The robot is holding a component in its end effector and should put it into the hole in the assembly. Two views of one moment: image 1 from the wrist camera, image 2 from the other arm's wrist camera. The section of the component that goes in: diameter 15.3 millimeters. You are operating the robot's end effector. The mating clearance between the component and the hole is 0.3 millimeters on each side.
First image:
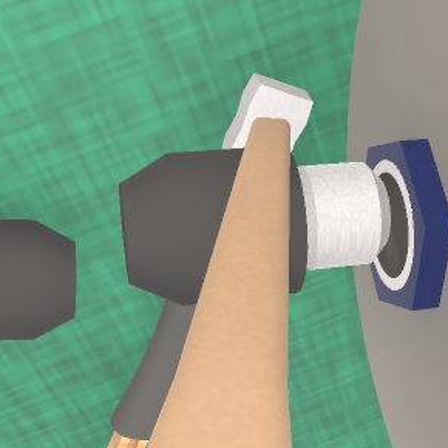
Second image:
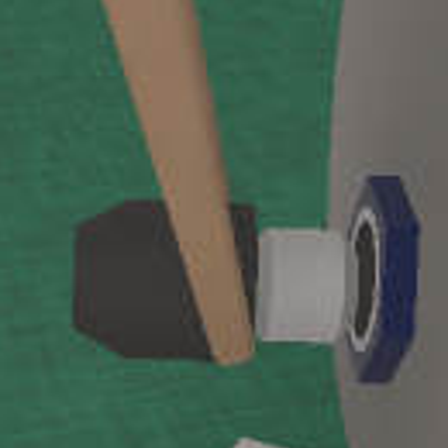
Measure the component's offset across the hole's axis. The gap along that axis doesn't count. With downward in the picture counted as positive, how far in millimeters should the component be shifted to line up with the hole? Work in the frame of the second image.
-1 mm
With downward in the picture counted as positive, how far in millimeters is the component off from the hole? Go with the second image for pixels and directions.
+1 mm
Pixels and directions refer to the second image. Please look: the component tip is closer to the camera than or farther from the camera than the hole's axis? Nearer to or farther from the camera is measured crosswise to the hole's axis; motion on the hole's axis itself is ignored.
farther
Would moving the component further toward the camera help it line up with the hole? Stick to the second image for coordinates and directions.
Yes
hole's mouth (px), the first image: [388, 225]
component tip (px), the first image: [377, 211]
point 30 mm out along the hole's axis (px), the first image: [189, 244]
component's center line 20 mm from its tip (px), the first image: [248, 223]
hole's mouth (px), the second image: [362, 279]
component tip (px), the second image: [350, 287]
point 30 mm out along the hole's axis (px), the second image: [139, 270]
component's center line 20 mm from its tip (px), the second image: [203, 281]
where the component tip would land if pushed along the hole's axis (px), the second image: [358, 287]
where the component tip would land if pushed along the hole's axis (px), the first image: [384, 211]
